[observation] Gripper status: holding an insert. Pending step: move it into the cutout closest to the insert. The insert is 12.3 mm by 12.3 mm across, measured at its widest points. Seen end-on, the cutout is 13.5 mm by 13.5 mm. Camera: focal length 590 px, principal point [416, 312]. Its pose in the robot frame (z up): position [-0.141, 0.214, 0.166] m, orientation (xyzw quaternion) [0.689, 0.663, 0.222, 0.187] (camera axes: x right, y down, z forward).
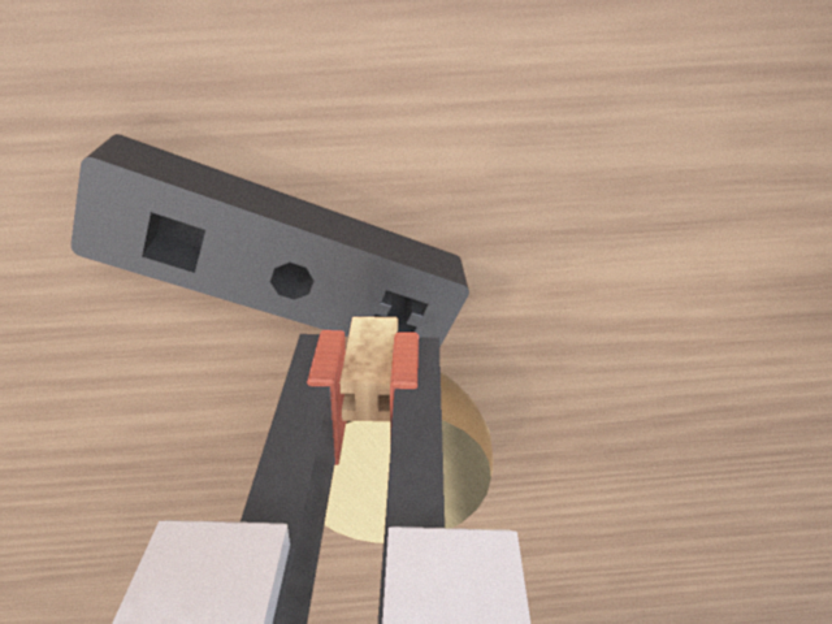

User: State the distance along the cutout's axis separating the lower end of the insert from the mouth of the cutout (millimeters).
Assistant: 10.8
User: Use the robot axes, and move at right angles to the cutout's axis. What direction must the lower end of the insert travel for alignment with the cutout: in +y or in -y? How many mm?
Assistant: 7.1 mm +y
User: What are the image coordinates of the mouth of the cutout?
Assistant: [399, 315]
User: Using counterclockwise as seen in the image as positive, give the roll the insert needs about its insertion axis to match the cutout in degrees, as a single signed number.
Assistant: -22
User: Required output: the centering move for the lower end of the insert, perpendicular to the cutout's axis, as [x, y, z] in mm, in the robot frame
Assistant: [0.8, 7.1, 0.0]
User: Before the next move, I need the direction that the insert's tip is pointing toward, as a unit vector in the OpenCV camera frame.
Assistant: [0.02, -0.54, 0.84]
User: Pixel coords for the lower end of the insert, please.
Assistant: [375, 335]
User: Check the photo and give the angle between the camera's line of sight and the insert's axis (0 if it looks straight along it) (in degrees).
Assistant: 35
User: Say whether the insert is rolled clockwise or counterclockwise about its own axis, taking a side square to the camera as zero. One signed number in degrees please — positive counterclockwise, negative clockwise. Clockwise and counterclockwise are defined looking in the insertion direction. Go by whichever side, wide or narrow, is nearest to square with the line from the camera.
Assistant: 7
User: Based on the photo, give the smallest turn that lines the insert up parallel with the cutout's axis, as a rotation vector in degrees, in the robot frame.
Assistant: [-4, 1, 0]
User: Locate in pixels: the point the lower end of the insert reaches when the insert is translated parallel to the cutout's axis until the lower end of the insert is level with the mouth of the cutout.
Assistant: [375, 314]
